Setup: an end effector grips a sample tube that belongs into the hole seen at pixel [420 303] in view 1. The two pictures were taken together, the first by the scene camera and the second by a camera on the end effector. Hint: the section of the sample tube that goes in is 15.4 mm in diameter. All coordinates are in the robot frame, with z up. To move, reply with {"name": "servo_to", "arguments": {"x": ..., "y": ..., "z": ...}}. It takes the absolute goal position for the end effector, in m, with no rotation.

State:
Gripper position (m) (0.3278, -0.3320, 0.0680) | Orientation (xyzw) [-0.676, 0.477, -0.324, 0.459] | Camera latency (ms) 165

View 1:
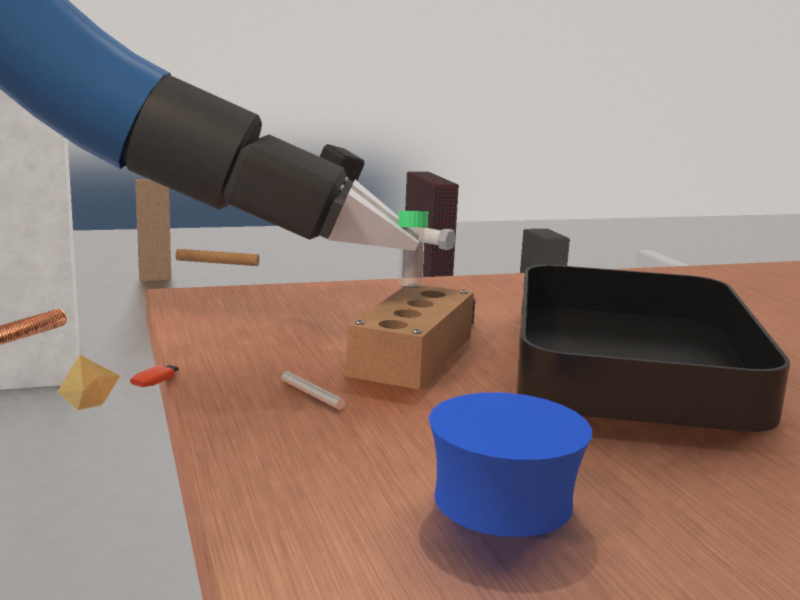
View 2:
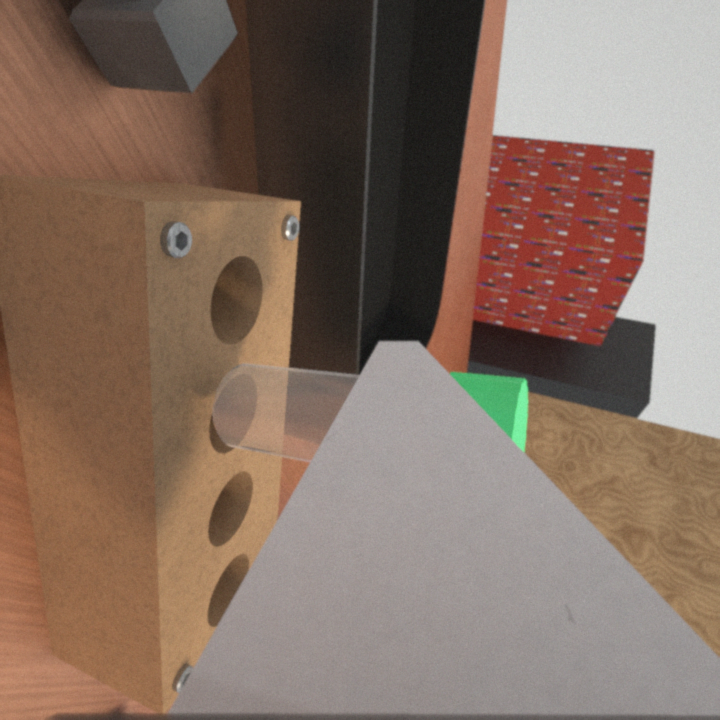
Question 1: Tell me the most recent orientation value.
[-0.676, 0.477, -0.324, 0.459]
